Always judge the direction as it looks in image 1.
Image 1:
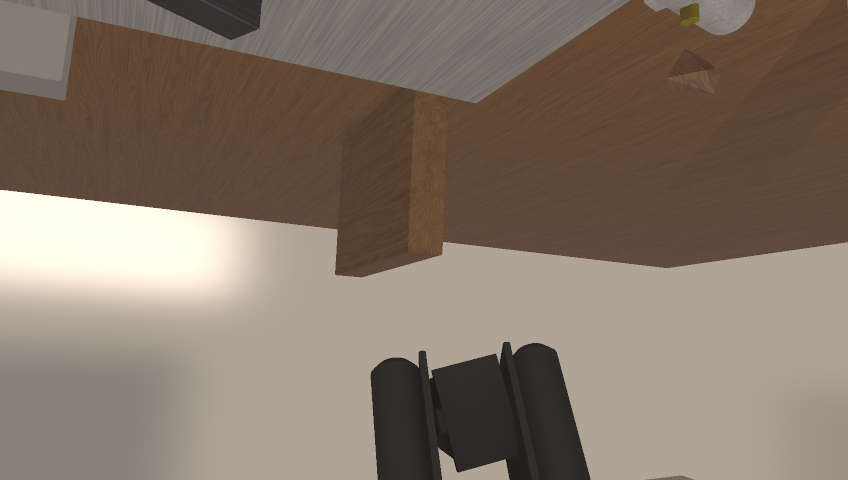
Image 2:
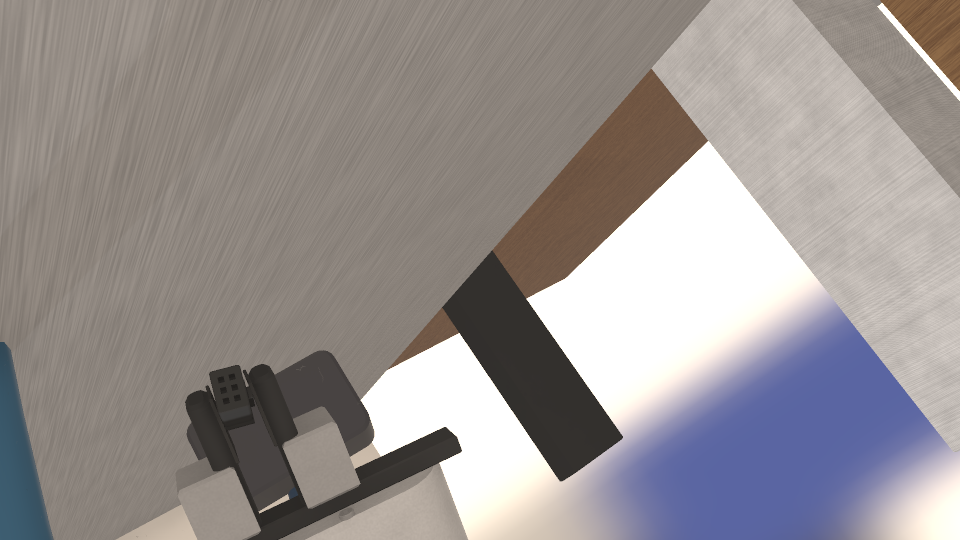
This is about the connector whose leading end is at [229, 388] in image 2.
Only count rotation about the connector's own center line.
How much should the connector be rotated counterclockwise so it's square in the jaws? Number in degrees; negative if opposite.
-8

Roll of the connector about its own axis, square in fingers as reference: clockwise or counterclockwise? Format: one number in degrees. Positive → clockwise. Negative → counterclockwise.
-8

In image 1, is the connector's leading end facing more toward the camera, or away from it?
away
